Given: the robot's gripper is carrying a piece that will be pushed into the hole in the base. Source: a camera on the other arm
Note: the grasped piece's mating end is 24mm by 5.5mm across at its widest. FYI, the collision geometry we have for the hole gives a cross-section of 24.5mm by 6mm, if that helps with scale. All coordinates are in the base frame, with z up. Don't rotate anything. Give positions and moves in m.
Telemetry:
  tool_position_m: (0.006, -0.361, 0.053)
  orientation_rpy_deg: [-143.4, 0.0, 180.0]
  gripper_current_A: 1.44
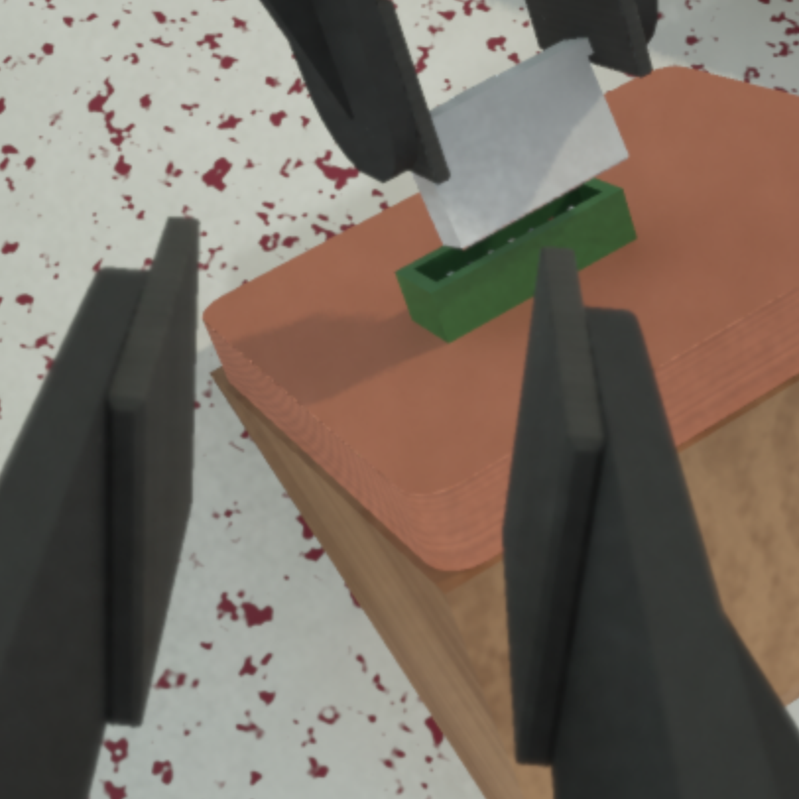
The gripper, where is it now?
(0.006, -0.361, 0.053)
